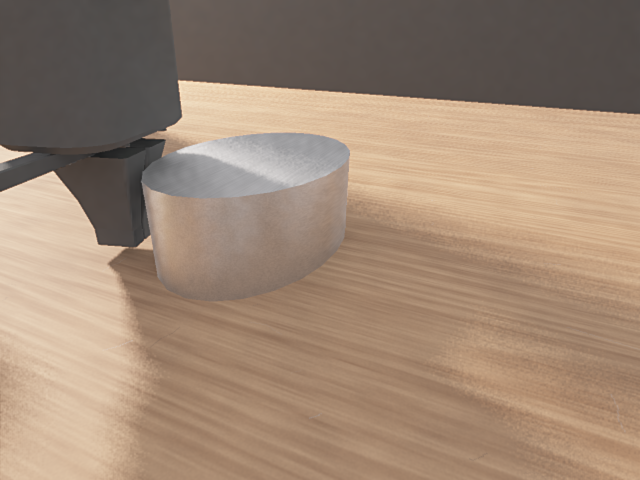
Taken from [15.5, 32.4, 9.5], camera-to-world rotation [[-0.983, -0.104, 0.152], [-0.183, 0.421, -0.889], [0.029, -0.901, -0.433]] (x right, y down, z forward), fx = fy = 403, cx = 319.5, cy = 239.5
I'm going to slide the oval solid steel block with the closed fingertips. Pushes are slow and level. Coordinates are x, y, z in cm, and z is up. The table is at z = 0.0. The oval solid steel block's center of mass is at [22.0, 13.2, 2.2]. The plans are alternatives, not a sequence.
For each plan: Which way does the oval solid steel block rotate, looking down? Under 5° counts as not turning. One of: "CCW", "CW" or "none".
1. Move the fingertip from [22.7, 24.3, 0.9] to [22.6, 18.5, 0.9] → none
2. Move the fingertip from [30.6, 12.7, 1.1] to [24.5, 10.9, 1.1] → CW
